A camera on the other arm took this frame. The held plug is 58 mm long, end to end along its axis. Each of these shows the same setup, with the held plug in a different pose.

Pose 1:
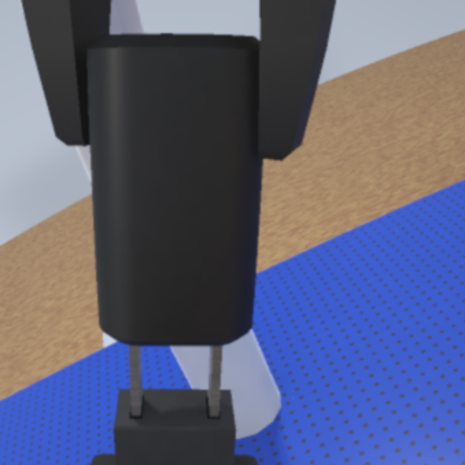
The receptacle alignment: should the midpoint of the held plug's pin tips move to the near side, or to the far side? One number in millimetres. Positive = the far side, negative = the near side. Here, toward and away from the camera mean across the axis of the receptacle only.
0.2
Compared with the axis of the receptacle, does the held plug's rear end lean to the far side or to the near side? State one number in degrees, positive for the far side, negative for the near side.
0
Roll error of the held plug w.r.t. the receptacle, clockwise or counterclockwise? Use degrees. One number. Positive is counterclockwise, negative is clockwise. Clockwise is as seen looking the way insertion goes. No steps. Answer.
0
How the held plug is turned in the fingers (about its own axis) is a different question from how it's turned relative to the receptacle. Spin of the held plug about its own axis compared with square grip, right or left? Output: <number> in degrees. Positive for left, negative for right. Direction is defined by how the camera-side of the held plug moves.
-21
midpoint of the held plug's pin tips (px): (175, 406)
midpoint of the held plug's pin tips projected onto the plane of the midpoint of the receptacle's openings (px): (175, 407)

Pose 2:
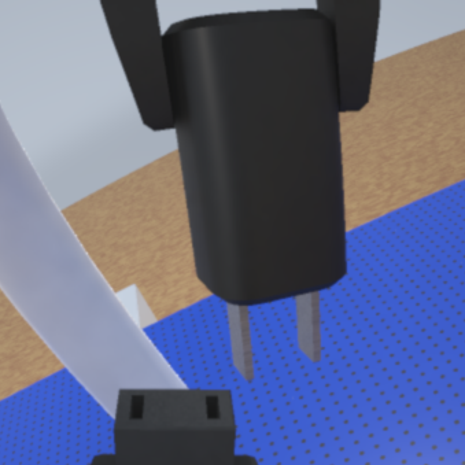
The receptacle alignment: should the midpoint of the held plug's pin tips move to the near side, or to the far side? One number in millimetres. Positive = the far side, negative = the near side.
-9.2
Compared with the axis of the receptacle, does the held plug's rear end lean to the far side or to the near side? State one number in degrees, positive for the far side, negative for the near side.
0
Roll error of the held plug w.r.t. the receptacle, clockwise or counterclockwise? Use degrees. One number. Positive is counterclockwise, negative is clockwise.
15
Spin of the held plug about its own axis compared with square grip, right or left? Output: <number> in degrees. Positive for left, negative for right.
-15
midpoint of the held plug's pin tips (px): (277, 364)
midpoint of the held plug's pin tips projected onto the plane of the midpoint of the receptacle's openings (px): (275, 384)

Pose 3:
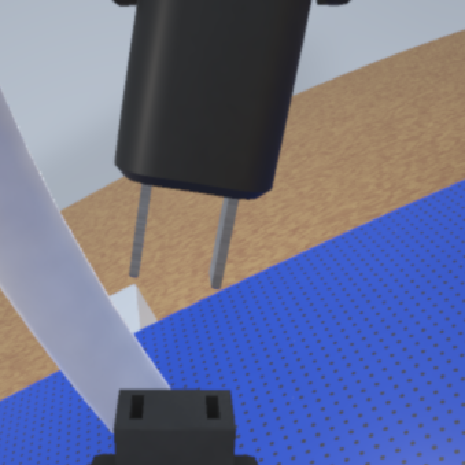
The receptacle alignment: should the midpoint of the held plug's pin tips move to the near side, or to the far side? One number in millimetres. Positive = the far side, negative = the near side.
-5.3
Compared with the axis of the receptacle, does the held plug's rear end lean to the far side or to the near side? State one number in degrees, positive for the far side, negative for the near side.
0
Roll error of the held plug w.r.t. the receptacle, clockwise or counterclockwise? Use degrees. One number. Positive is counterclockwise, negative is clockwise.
0
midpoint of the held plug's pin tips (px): (174, 276)
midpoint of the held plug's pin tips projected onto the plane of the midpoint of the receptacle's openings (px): (173, 389)

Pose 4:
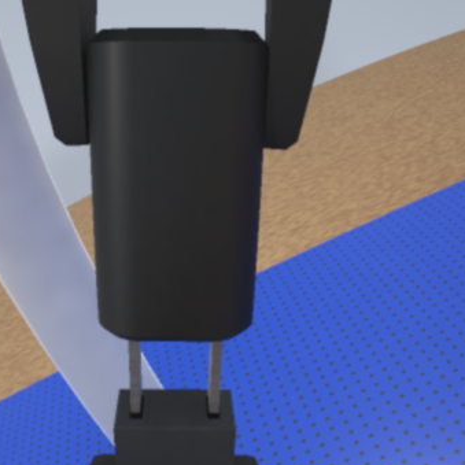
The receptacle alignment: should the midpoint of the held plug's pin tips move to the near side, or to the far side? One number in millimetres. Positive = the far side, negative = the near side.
0.2
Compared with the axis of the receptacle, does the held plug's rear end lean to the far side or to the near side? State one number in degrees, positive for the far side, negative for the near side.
0
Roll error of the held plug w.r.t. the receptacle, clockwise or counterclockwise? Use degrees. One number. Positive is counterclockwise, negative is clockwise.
0
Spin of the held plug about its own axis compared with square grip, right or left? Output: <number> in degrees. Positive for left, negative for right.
-4
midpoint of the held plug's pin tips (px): (174, 403)
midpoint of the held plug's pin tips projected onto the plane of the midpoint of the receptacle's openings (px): (174, 407)

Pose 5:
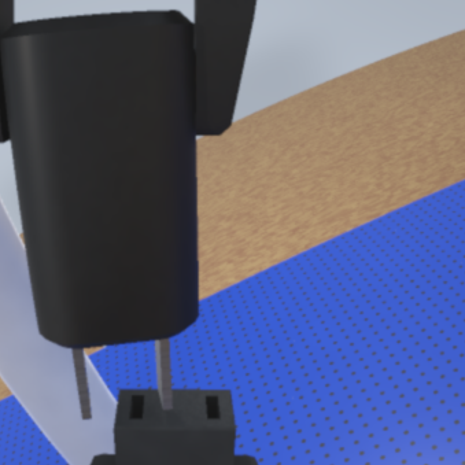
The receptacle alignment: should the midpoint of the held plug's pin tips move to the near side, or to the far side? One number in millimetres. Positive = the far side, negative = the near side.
3.1
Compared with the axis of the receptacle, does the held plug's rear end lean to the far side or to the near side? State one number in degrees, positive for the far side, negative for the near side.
-2
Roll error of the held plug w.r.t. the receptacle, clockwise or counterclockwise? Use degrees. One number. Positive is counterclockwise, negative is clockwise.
9
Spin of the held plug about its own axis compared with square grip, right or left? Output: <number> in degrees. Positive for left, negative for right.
-9
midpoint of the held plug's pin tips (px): (125, 404)
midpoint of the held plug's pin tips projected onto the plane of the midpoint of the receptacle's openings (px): (126, 418)

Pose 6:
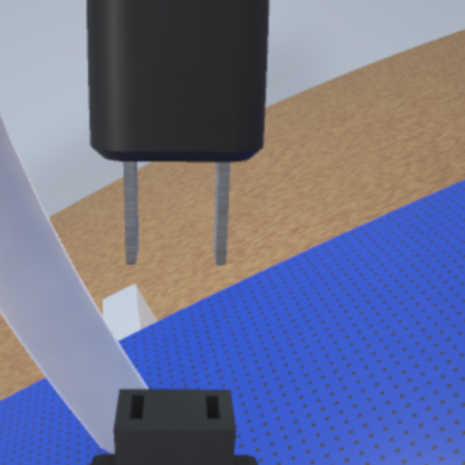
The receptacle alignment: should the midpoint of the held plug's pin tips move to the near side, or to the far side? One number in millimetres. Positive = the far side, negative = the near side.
0.0
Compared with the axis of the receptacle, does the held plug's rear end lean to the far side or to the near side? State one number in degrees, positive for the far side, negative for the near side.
0
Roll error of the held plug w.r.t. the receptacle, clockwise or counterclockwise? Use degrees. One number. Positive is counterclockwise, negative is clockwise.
0
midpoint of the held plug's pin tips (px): (175, 258)
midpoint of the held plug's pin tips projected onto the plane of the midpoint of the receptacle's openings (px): (174, 406)
